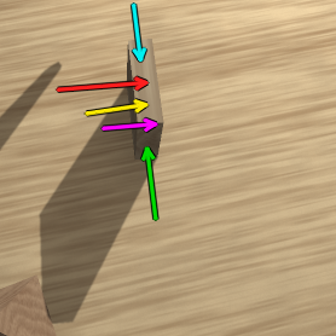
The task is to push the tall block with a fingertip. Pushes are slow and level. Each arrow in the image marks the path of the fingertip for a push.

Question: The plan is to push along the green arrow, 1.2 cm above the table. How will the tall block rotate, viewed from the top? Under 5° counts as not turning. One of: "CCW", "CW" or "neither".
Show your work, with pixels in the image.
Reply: The push goes from [155, 218] to [147, 148].
In the image, it goes mostly up.
The center of mass is at [143, 101]. Projected to the push's height, it's at [142, 112].
The push's line passes through the center of mass.
Pushing up, through the center of mass, slides it with almost no turn.
Answer: neither
